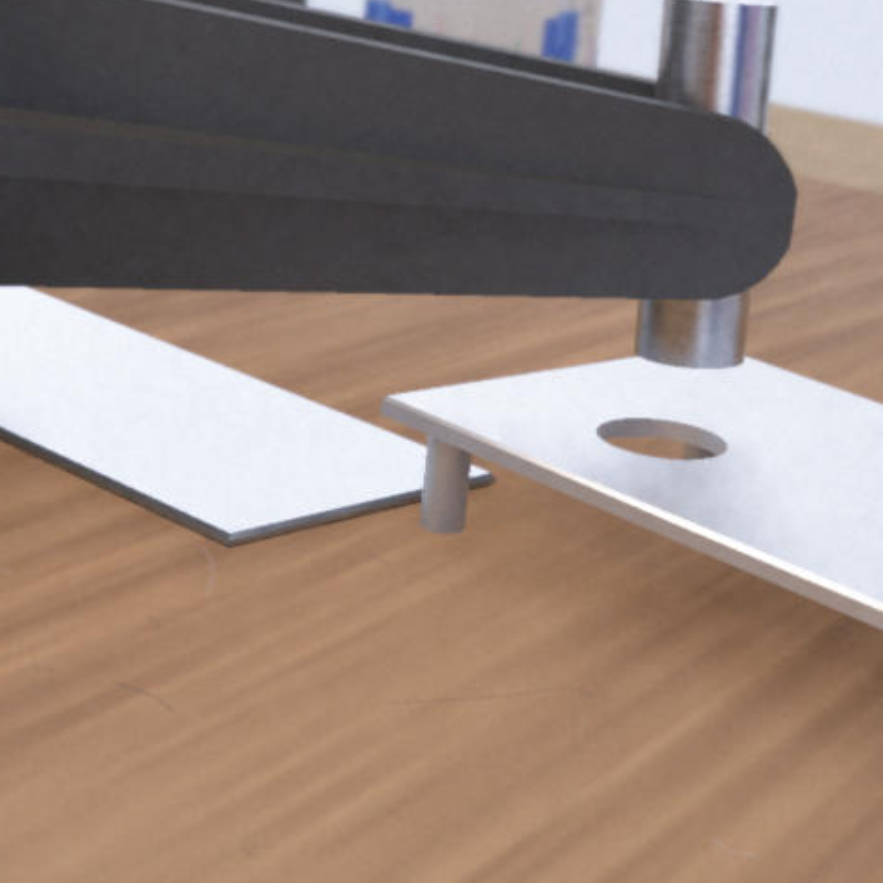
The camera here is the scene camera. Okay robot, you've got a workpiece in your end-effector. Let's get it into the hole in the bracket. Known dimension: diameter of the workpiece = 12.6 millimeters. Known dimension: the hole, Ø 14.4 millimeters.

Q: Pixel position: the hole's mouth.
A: (662, 438)

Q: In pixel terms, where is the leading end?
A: (689, 355)

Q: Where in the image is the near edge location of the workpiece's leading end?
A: (687, 368)

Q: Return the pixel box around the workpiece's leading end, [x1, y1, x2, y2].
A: [634, 342, 744, 369]

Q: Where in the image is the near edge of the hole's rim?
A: (659, 458)

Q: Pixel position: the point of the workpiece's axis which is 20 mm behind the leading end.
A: (704, 181)

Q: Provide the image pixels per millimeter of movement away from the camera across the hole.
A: 2.7

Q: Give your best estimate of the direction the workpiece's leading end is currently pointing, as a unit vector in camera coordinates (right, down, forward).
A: [-0.09, 0.96, 0.26]

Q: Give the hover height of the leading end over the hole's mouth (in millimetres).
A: 5.8

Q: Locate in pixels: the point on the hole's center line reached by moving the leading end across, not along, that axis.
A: (668, 387)

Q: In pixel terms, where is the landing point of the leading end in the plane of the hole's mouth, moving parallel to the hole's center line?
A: (682, 403)

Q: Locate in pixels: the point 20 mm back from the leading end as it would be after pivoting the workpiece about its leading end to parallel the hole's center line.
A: (712, 182)

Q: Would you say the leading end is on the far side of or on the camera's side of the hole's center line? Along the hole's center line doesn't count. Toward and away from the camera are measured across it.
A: Far side

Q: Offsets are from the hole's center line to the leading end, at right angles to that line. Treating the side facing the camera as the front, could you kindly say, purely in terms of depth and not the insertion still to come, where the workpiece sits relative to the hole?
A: Behind it

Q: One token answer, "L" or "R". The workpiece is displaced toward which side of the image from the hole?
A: R
